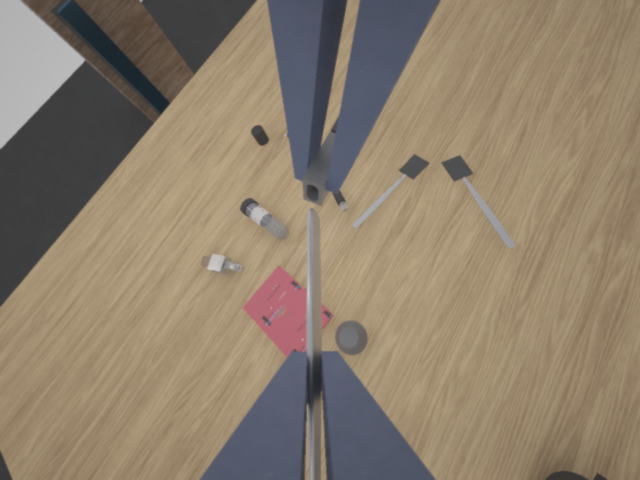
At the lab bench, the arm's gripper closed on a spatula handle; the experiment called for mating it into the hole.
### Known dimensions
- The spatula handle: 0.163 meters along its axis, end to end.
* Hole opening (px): (312, 193)
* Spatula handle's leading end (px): (313, 210)
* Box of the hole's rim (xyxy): [306, 184, 318, 201]
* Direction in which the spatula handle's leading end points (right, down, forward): [-0.01, -0.92, 0.40]
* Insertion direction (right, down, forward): [0.40, -0.83, 0.39]
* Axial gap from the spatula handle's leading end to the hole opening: 9.9 mm
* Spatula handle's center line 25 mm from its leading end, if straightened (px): (292, 252)
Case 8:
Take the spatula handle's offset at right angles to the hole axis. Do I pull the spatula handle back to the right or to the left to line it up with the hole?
left
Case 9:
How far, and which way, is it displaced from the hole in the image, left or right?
4.8 mm right
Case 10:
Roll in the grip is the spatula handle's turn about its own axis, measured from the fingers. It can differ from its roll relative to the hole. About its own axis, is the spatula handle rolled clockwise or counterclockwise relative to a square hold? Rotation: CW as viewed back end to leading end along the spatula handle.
Counterclockwise
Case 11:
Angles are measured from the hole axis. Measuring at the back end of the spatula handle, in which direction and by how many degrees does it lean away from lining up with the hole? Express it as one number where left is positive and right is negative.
-24°
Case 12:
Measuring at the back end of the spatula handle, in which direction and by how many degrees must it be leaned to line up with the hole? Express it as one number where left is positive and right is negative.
+24°
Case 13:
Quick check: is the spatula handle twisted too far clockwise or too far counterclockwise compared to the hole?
counterclockwise
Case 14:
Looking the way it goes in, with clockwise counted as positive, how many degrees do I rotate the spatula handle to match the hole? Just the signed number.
+29
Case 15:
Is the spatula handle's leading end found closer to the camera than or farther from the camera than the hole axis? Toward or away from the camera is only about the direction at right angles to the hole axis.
Closer
